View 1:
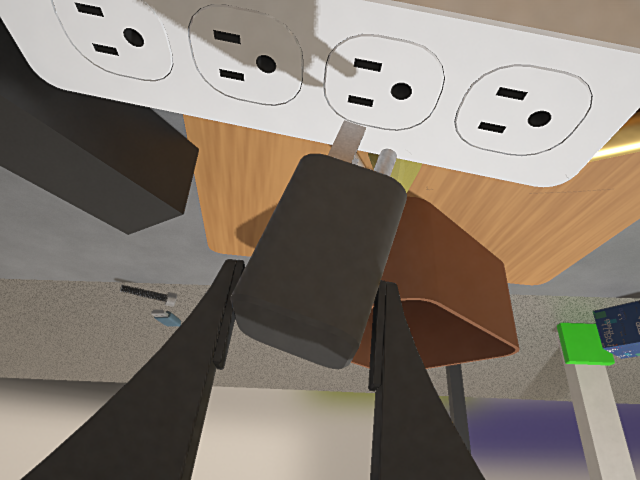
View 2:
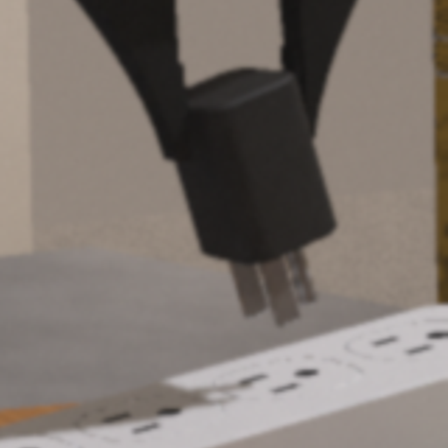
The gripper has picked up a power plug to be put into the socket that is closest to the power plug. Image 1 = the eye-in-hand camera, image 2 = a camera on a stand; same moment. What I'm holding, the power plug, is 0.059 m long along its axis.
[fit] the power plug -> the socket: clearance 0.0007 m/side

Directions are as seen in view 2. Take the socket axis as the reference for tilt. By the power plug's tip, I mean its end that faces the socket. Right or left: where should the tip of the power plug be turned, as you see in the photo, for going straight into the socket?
left
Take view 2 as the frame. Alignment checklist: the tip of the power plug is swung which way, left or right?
right
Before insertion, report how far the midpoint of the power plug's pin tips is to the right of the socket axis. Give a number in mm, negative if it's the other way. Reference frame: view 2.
3.2
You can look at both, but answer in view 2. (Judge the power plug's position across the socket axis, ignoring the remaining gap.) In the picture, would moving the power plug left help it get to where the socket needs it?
Yes
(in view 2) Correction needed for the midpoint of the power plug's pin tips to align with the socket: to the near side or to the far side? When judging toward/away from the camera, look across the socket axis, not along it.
Far side
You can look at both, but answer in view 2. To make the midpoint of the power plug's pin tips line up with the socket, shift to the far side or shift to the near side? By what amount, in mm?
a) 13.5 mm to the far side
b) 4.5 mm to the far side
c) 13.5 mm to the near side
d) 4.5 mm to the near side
b
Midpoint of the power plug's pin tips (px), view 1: (369, 147)
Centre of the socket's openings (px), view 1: (381, 87)
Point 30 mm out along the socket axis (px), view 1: (366, 165)
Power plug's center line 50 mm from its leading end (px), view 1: (305, 302)
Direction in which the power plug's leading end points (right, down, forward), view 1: [0.34, -0.81, 0.48]
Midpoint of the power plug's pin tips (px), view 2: (289, 310)
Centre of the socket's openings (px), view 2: (286, 378)
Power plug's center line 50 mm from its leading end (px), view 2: (234, 121)
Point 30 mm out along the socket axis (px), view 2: (268, 261)
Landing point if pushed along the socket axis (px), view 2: (300, 382)
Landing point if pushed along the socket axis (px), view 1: (377, 102)
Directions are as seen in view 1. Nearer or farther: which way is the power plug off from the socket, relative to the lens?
Farther
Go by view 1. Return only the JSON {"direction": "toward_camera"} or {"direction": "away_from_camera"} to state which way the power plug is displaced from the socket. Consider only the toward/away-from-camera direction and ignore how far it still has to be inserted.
{"direction": "away_from_camera"}
